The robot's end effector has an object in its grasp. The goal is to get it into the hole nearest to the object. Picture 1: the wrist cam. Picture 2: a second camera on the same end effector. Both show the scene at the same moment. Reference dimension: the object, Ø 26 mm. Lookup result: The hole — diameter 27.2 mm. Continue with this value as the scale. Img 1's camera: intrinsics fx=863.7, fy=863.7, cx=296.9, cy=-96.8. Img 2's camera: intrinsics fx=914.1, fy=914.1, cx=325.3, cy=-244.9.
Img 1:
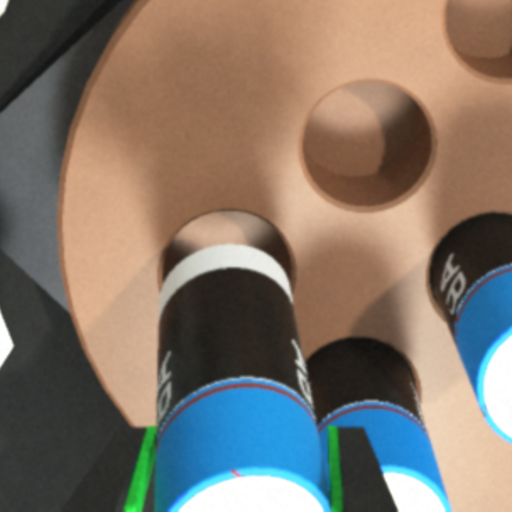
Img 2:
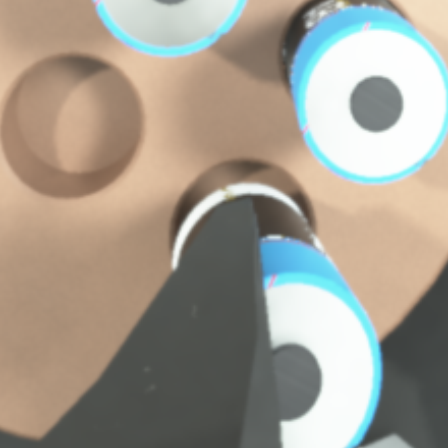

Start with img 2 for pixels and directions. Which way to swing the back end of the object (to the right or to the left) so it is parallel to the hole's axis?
Left

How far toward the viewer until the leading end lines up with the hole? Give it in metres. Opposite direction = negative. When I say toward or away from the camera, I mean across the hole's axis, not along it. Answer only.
0.0003

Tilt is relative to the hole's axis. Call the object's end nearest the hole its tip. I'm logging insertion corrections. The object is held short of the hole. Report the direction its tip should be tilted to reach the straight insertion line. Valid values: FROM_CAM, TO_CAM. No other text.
TO_CAM

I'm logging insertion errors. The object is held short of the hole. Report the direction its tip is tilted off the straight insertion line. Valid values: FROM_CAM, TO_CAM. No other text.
FROM_CAM
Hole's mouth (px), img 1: (227, 274)
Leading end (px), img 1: (225, 300)
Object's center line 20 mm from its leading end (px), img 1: (231, 379)
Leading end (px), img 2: (243, 257)
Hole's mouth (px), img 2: (243, 234)
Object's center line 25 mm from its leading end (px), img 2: (262, 308)
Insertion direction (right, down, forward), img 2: [-0.10, 0.10, 0.99]
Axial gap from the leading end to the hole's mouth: 0.0096 m
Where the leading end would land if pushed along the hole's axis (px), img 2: (242, 236)
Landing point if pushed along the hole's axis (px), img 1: (225, 273)

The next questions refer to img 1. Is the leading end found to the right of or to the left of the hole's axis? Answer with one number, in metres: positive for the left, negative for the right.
0.0003

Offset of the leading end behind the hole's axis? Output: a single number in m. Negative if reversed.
-0.0002
